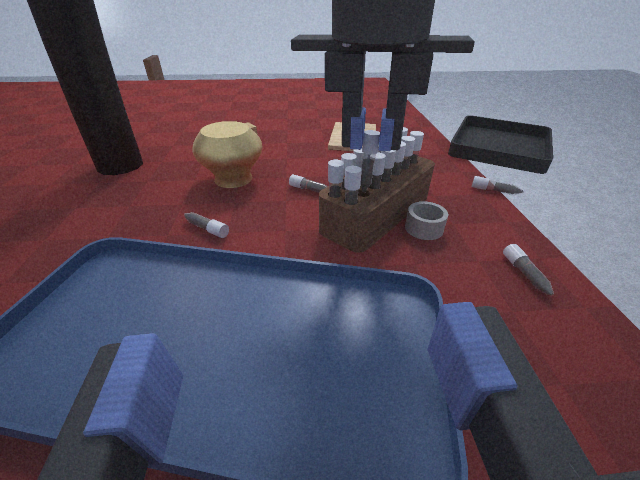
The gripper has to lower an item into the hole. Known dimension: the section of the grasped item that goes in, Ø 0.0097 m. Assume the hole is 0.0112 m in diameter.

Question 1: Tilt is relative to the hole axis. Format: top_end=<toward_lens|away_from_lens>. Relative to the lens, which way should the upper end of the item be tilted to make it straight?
top_end=toward_lens
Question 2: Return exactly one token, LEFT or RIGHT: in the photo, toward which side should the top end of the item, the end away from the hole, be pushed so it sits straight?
LEFT
